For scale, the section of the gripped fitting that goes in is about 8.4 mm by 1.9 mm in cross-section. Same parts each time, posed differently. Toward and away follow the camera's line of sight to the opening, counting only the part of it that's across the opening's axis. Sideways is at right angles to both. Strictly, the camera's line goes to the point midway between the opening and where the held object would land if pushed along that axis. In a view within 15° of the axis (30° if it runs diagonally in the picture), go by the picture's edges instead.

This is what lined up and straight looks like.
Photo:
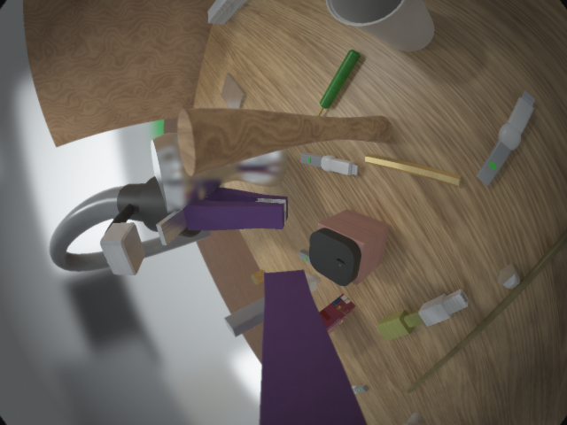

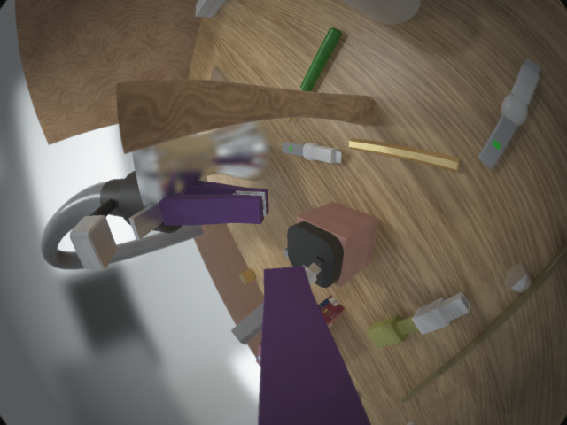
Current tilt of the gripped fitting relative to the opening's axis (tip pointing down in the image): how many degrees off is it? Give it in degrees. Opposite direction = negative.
-13
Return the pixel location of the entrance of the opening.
(320, 258)
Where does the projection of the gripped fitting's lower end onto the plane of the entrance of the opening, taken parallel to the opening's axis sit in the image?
(321, 262)
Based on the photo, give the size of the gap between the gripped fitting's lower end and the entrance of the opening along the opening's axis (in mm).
4.3 mm

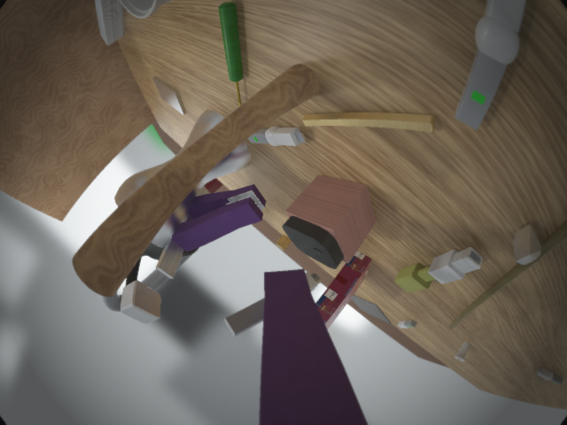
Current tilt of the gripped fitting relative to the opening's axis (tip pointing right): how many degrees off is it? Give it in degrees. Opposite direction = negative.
17
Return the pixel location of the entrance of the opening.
(318, 250)
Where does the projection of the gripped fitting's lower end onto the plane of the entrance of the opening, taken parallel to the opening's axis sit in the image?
(329, 261)
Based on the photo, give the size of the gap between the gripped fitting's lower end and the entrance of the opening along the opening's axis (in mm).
13.6 mm

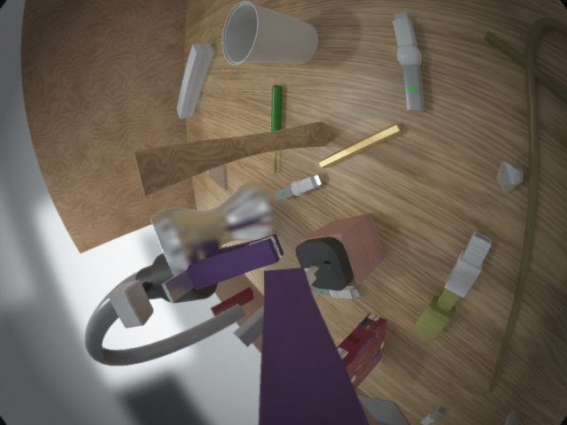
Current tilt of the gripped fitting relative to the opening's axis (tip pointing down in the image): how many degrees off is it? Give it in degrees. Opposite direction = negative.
-11
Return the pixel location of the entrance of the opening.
(327, 262)
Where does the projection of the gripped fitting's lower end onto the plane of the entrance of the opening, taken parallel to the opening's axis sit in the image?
(325, 259)
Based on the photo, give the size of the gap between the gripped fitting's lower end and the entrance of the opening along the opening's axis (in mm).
11.2 mm

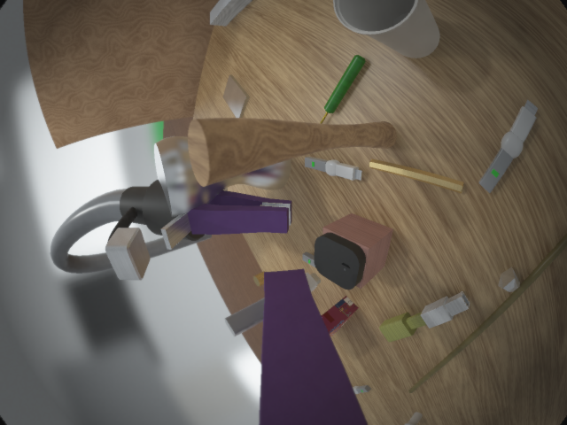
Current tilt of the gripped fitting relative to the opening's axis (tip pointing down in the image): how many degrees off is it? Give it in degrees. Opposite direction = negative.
0
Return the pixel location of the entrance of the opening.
(345, 265)
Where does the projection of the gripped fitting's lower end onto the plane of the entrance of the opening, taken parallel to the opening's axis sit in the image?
(343, 259)
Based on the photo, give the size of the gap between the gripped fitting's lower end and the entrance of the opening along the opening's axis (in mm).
28.3 mm

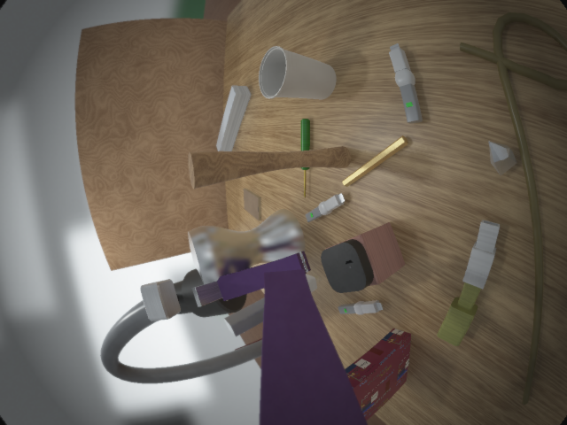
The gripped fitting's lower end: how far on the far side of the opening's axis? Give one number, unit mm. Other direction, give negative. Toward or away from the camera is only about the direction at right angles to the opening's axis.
1.3
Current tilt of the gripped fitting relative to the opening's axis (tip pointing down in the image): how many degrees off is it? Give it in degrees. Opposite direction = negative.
-7
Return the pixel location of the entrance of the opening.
(348, 262)
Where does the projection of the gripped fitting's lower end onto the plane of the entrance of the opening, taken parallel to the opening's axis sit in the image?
(347, 262)
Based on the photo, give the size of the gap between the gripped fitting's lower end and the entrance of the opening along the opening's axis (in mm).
29.4 mm

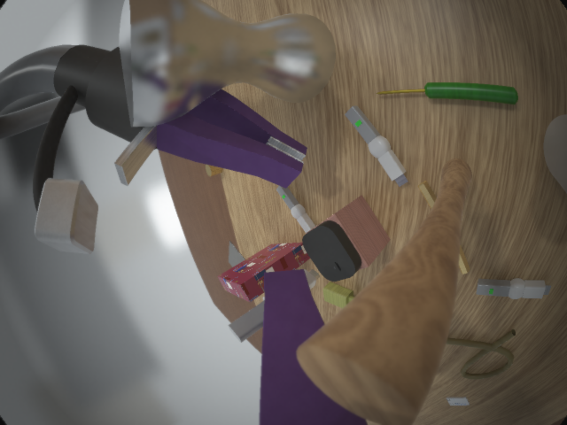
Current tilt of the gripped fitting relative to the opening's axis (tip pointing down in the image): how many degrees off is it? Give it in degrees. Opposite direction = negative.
0
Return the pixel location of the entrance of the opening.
(338, 266)
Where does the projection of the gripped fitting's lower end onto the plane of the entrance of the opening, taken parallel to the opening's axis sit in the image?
(333, 256)
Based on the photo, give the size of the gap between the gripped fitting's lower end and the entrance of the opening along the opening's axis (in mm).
20.4 mm

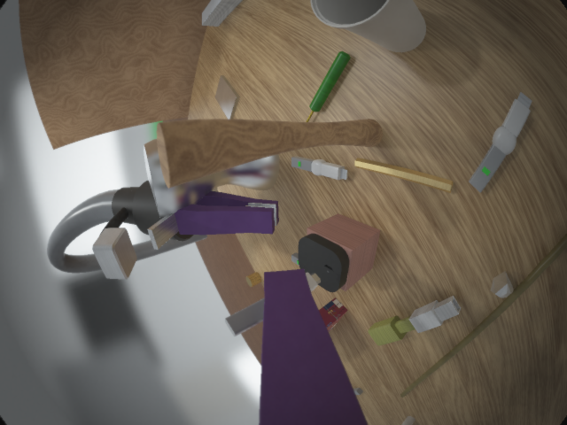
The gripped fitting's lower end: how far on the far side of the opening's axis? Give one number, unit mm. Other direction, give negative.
-4.9
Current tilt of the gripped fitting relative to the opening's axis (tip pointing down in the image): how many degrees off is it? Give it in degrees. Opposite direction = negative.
0
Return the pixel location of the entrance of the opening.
(328, 267)
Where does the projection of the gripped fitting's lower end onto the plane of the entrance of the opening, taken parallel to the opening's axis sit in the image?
(333, 266)
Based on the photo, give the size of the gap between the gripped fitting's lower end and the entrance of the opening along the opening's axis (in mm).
16.3 mm
